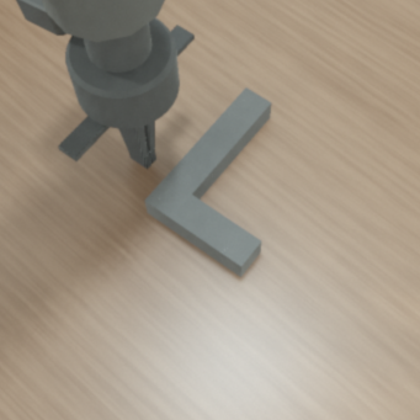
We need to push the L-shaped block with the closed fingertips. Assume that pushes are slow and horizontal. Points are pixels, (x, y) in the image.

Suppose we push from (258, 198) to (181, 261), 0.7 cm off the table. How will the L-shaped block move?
It slides, and turns clockwise by about 25° (seen from above).
